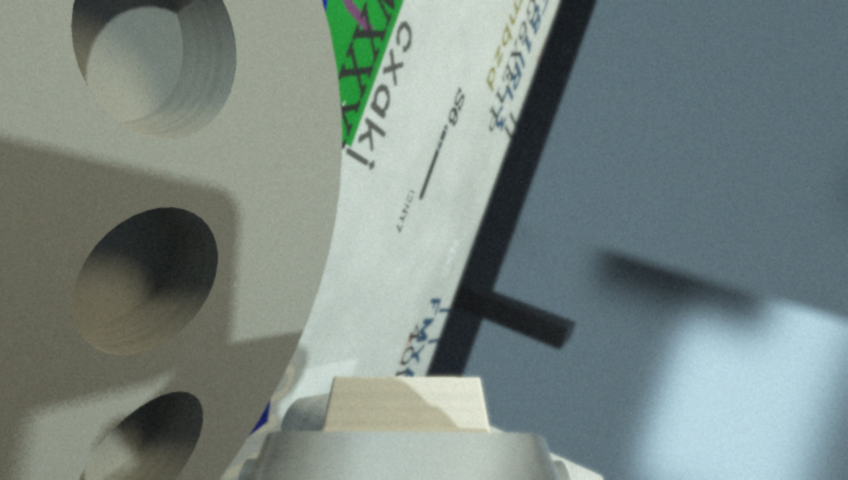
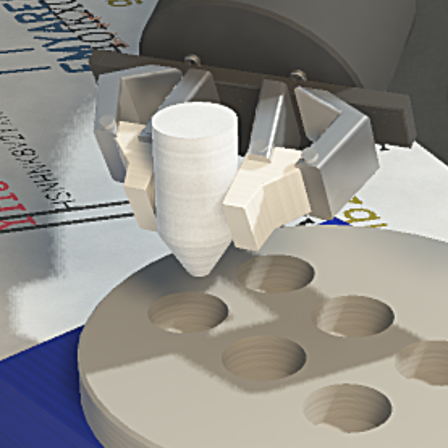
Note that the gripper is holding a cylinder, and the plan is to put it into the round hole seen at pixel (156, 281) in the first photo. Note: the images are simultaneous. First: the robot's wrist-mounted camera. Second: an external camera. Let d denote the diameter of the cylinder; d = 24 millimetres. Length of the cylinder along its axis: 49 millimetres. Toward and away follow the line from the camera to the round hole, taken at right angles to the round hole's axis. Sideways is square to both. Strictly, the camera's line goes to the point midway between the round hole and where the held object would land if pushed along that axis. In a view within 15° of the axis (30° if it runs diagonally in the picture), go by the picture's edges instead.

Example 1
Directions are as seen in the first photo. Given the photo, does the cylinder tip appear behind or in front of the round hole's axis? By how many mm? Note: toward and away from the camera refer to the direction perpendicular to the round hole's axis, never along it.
Behind, 18.6 mm

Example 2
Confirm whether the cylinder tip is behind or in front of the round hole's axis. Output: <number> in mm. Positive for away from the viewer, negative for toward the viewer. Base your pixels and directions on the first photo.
+18.6

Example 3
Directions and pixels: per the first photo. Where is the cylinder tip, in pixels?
(292, 415)

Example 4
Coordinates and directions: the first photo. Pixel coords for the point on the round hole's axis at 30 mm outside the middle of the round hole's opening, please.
(305, 349)

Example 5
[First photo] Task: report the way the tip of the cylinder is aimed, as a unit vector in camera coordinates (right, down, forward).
[-0.90, -0.29, 0.33]

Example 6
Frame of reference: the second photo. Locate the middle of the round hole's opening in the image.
(263, 357)

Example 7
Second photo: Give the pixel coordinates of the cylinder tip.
(199, 271)

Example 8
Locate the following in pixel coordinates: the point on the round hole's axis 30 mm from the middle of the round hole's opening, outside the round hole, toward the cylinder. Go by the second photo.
(262, 269)

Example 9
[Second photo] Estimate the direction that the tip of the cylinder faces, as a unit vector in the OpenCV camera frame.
[0.06, 0.84, 0.53]

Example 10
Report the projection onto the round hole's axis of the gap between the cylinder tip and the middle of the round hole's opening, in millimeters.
24.6 mm

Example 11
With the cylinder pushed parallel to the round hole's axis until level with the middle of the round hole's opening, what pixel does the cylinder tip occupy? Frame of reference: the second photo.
(201, 342)

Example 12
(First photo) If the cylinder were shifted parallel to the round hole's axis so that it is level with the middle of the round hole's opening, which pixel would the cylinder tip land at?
(190, 361)
